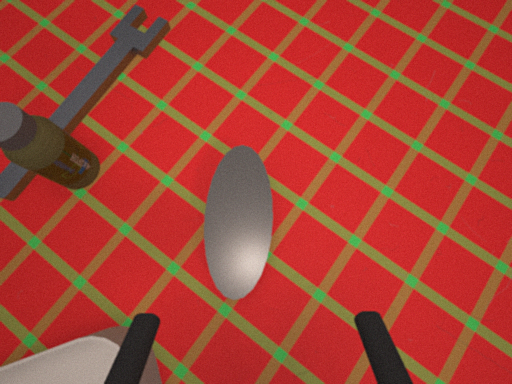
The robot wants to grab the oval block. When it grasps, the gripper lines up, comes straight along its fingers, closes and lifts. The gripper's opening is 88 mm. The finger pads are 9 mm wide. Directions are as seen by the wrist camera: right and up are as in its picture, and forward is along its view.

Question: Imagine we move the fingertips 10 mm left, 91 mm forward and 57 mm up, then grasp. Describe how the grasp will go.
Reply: The fingers miss it, and close on air.
